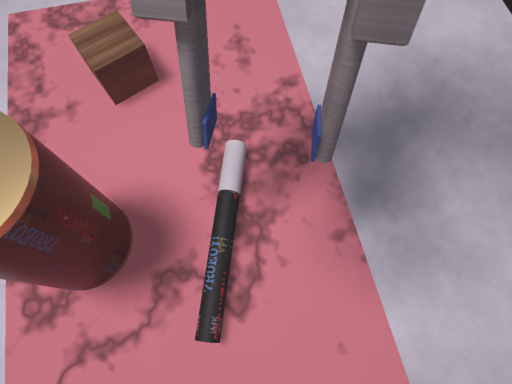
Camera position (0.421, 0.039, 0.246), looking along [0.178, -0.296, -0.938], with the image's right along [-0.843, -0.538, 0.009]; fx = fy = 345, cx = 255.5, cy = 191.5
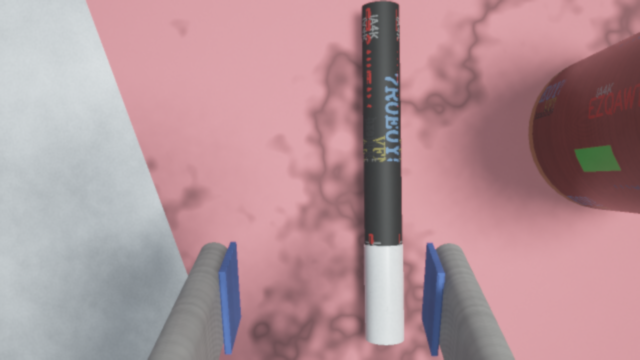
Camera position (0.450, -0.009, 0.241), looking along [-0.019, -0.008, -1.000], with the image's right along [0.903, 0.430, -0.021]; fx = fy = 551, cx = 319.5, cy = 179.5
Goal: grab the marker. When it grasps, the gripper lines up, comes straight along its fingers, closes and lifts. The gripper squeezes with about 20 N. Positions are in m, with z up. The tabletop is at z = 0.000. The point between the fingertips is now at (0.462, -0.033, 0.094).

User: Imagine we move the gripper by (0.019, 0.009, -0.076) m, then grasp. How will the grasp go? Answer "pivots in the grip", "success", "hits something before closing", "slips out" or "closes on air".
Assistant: slips out

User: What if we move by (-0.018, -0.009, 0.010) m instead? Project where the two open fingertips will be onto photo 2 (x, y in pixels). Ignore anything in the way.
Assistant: (153, 290) and (350, 291)

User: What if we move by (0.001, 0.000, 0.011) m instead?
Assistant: (236, 289) and (435, 291)
